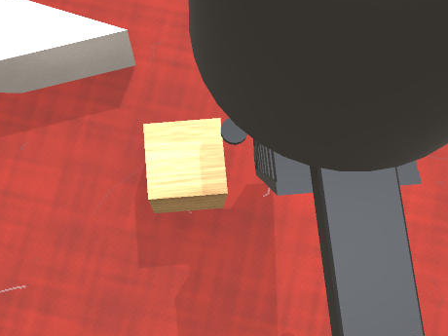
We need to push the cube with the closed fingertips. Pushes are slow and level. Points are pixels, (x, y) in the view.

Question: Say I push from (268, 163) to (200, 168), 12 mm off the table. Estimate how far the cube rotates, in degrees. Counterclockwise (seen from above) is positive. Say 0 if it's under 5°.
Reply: 0
